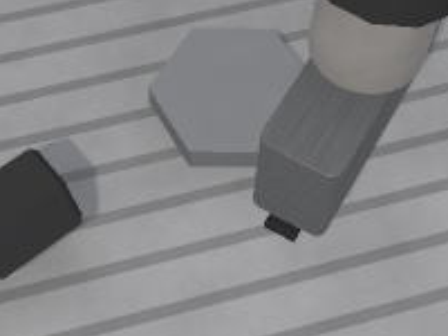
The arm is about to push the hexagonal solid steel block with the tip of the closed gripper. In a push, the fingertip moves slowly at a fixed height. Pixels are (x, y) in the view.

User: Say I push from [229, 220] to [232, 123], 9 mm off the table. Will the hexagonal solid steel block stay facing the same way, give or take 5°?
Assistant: Yes
